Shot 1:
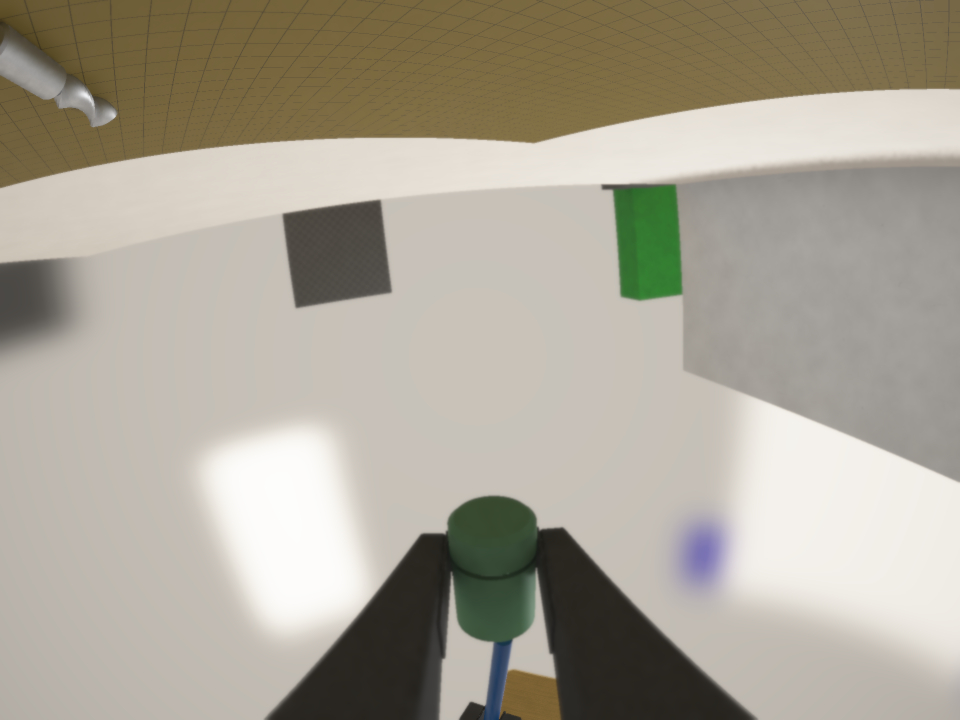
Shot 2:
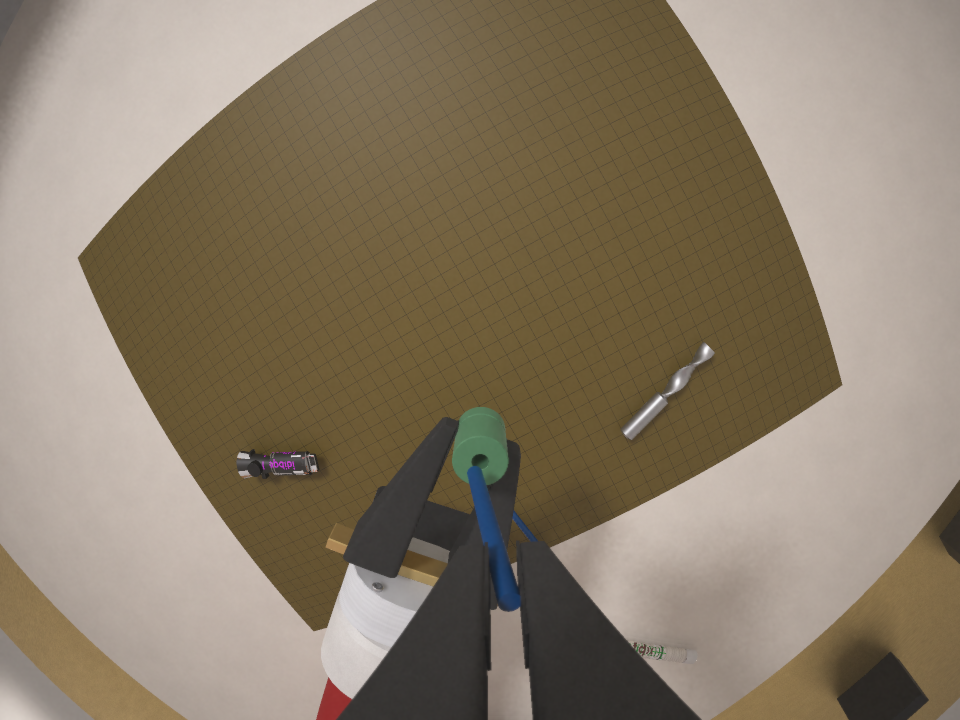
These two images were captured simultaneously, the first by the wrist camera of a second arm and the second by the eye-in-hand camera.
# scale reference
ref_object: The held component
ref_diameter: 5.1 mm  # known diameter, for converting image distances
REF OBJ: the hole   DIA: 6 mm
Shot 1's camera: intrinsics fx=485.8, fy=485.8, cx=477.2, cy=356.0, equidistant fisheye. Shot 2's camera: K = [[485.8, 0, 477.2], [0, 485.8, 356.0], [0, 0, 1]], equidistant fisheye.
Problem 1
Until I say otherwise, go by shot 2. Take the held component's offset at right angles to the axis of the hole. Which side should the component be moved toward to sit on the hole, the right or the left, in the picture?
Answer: right
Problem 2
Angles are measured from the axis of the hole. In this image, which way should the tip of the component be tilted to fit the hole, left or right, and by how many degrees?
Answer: Right, 7 degrees
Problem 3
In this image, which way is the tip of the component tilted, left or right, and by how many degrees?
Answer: Left, 7 degrees
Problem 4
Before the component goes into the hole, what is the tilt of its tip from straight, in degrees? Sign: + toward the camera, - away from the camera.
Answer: -4°
